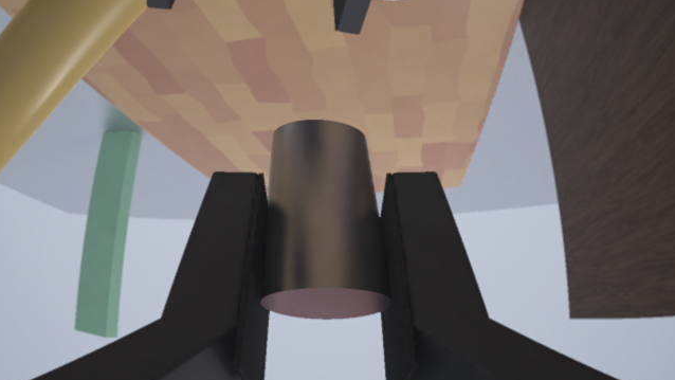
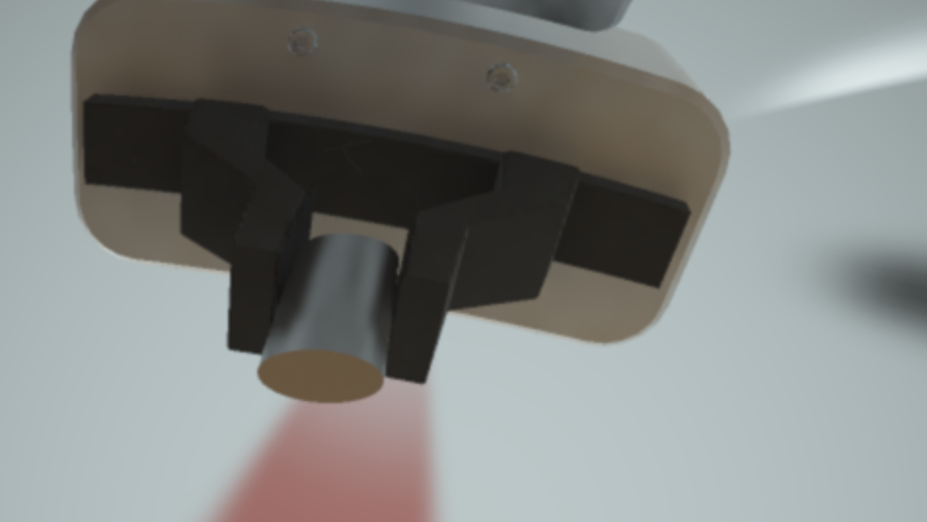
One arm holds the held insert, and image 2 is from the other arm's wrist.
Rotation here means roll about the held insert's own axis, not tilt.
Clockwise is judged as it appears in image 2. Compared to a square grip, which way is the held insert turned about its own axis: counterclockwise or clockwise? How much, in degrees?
6.5° counterclockwise
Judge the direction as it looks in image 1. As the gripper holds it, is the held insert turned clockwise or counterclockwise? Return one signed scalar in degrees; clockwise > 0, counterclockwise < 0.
6.5
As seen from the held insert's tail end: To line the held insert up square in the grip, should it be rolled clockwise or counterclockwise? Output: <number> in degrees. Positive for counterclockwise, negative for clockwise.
6.5
